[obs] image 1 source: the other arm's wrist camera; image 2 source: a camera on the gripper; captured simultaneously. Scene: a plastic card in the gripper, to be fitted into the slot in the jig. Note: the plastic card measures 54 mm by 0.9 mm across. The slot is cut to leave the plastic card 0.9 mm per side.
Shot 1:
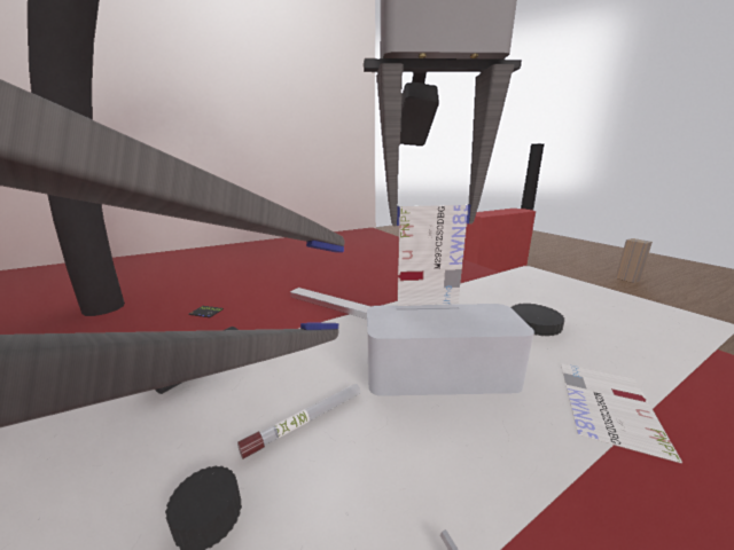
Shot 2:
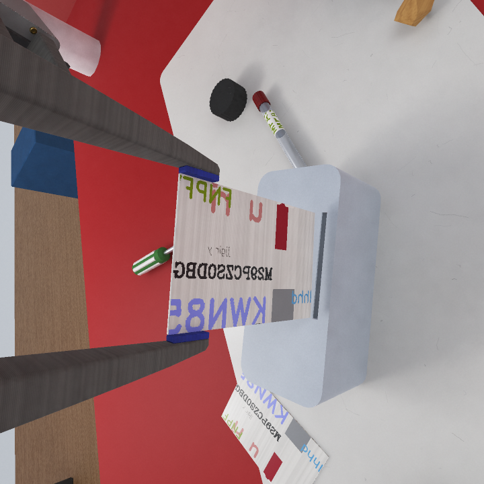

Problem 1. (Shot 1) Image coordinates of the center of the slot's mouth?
[427, 308]
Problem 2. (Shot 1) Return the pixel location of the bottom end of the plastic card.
[428, 304]
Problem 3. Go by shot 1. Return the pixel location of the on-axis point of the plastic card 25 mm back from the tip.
[429, 278]
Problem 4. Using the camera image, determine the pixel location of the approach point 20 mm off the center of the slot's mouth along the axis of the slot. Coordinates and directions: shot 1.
[428, 287]
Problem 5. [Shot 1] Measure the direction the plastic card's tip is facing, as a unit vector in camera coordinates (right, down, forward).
[0.01, 0.94, 0.34]
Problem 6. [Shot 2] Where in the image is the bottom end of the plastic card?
[312, 264]
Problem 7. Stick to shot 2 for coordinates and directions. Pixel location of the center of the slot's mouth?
[319, 265]
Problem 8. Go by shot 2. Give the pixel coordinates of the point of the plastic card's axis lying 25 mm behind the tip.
[283, 262]
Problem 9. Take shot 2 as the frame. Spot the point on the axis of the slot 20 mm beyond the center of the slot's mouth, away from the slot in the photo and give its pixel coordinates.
[297, 263]
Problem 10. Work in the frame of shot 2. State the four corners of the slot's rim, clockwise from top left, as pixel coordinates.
[322, 212], [326, 212], [317, 319], [312, 318]
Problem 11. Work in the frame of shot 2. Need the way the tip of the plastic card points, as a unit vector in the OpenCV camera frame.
[0.69, 0.10, 0.72]
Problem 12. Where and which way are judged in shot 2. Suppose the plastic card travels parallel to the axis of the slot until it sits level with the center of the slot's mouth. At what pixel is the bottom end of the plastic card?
[316, 264]
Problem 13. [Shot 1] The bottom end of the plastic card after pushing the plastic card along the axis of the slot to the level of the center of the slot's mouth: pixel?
[427, 309]
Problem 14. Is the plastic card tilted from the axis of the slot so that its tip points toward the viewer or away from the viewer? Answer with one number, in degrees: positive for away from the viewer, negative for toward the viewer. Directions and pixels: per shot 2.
0.0
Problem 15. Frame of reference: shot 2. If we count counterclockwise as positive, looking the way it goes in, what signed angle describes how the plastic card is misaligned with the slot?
3.2°
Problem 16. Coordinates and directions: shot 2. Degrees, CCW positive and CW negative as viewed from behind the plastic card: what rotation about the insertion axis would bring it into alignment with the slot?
-3.2°
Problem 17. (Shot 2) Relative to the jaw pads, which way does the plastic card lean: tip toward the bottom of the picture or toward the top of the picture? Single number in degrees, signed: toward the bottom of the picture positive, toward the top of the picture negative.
0.0
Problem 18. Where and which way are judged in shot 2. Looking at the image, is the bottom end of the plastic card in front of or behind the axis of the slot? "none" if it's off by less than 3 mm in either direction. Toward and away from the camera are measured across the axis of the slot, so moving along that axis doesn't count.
none
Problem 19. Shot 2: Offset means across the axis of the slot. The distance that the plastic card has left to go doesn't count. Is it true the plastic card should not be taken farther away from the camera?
Yes
